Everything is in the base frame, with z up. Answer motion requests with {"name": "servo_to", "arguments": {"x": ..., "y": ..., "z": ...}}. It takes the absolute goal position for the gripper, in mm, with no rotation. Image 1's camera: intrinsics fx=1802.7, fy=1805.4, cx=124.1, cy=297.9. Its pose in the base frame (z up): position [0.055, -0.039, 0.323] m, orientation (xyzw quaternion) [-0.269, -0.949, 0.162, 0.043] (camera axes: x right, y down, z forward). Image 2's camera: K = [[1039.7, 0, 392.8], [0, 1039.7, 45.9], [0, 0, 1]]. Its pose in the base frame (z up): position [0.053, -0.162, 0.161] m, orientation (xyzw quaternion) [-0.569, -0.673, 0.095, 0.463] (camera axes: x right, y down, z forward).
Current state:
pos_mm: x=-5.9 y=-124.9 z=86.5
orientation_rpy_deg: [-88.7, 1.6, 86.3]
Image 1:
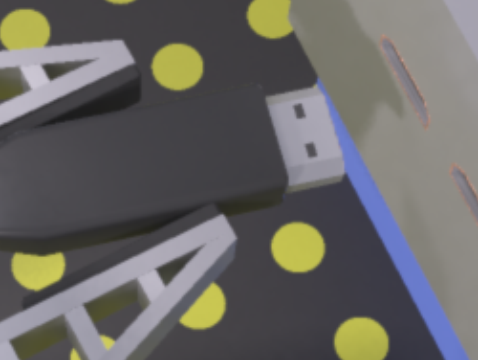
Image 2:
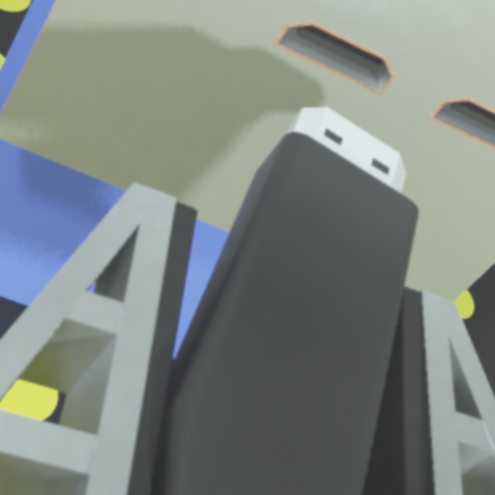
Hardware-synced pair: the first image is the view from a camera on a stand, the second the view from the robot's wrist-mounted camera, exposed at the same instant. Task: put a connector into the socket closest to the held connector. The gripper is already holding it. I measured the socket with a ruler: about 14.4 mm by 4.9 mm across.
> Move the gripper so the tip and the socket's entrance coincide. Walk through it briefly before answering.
Now at x=-5.9 y=-124.9 z=86.5
Move by x=-13.8 y=-1.3 z=-0.1
x: -5.9 - 13.8 = -19.7
y: -124.9 - 1.3 = -126.2
z: 86.5 - 0.1 = 86.4
Answer: {"name": "servo_to", "arguments": {"x": -19.7, "y": -126.2, "z": 86.4}}
